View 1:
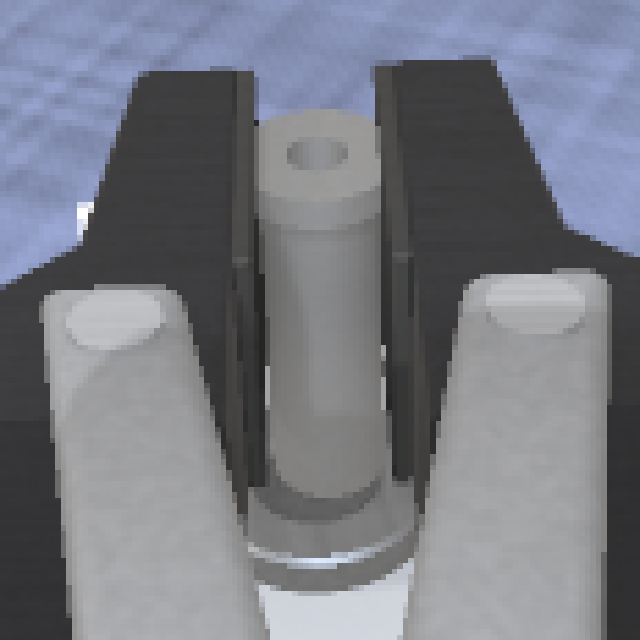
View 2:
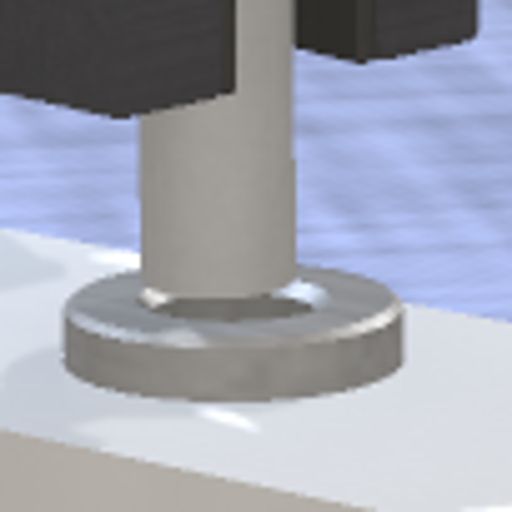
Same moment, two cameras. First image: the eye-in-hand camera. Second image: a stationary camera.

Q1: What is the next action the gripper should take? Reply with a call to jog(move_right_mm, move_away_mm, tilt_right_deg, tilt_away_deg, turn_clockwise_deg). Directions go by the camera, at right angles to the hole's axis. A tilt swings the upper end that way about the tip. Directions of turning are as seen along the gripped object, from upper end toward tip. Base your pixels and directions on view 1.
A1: jog(-0.9, 0.0, -2, -2, 0)
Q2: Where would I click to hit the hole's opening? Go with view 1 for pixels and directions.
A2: [316, 473]
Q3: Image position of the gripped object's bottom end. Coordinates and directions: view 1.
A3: [329, 459]
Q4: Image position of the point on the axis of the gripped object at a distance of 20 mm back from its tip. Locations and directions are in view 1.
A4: [319, 220]
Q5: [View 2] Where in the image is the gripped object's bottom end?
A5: [218, 277]
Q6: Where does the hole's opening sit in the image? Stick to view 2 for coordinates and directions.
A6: [233, 298]
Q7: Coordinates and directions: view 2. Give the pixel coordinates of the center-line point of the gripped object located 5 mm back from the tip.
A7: [216, 174]
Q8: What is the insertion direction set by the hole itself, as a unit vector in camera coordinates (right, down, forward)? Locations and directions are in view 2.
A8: [0.01, 0.97, 0.24]
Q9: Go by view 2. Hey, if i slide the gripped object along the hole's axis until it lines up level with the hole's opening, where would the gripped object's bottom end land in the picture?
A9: [219, 301]
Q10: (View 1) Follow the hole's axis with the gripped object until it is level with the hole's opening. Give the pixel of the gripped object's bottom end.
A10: [330, 471]
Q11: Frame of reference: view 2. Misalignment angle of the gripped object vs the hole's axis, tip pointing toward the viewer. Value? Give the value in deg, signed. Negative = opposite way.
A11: -3
